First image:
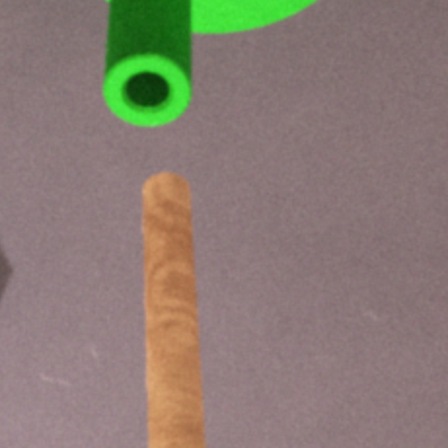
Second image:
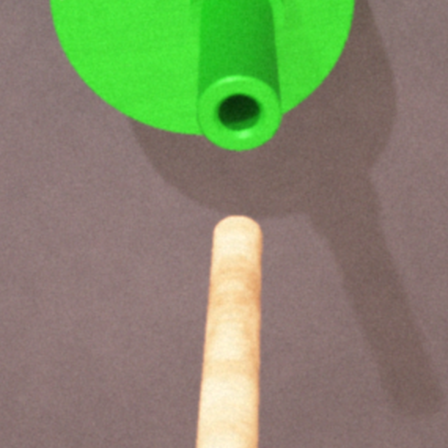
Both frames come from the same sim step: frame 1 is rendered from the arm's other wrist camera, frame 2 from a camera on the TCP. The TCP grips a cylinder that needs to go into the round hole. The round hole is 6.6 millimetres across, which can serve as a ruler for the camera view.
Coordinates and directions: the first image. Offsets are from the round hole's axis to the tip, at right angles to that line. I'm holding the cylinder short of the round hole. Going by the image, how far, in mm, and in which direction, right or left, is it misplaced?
3.0 mm, right
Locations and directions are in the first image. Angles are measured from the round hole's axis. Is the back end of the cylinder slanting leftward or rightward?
It slants rightward.
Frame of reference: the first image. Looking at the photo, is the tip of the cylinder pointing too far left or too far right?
It's pointing too far left.
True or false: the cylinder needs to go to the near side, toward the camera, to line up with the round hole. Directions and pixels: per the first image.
False
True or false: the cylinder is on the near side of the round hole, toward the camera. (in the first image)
True
